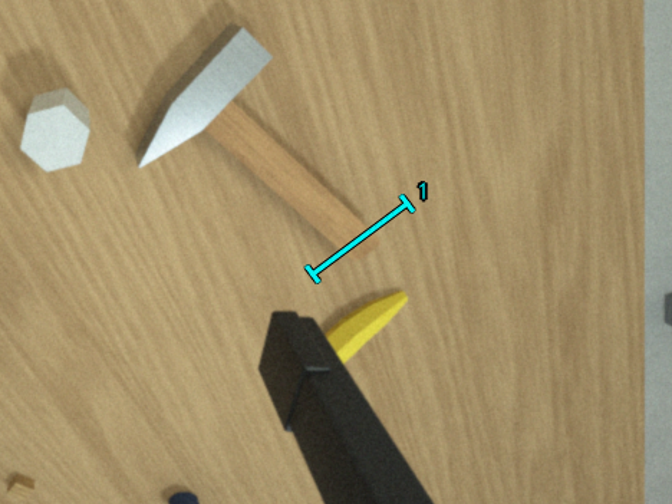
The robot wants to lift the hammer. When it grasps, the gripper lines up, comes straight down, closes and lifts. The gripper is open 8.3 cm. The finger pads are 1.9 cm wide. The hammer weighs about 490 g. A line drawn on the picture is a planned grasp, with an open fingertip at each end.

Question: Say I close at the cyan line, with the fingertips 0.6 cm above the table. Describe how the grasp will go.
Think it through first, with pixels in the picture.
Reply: Open fingertips: (312, 274) and (407, 203)
Way in: clear.
The fingers overlap it by 1.4 cm from their tips.
Width at the pads: 2.3 cm
Once gripped, the pads press on it head-on.
Weight: about 490 g
Center of mass: (211, 101), 16.5 cm horizontally from the middle of where it's gripped
That's more twist than the pads can resist.
Answer: It swings in the fingers, since they grip too far from its center of mass.
